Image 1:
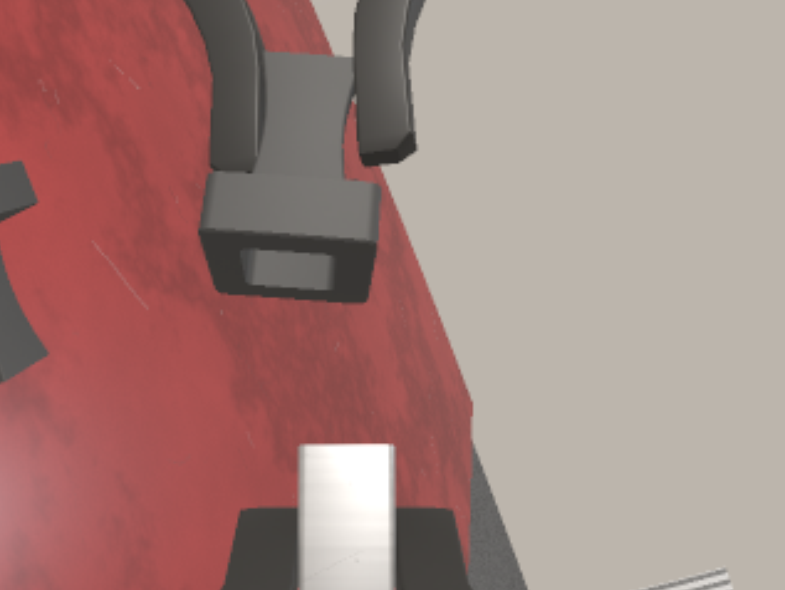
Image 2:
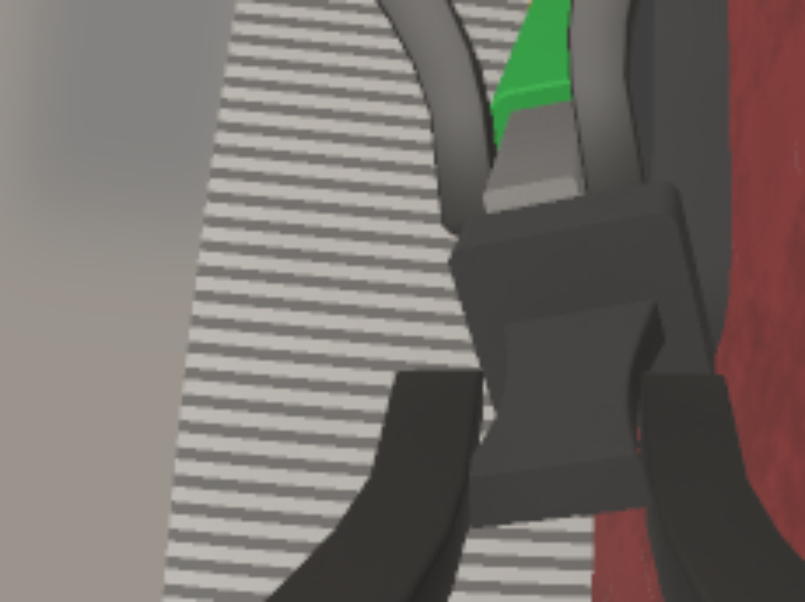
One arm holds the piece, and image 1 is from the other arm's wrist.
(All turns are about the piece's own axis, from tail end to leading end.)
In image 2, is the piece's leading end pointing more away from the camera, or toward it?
away

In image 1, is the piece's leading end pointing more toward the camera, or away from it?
toward

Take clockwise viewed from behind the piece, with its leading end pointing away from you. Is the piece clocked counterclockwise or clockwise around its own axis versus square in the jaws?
counterclockwise
